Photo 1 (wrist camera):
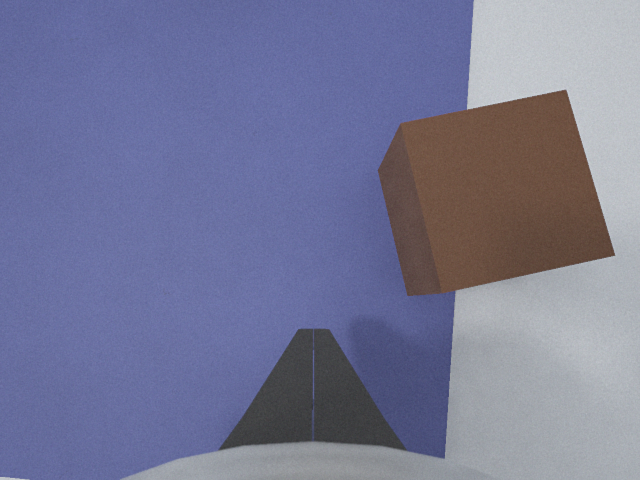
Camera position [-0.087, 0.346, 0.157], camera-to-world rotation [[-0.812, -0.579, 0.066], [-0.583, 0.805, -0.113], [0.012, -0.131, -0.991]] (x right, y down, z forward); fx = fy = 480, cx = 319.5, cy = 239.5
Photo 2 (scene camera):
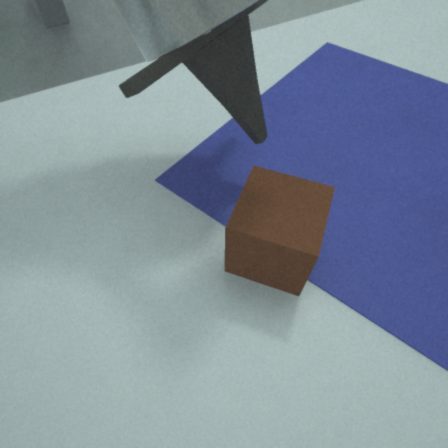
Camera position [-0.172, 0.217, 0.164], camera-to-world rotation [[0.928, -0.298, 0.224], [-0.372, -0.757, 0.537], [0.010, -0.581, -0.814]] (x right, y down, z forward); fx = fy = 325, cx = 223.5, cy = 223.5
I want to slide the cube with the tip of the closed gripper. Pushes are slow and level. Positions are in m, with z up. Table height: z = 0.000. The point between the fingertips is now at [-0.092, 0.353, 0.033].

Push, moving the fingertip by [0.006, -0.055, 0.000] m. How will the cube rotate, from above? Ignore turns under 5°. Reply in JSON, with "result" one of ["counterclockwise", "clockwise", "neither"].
{"result": "clockwise"}
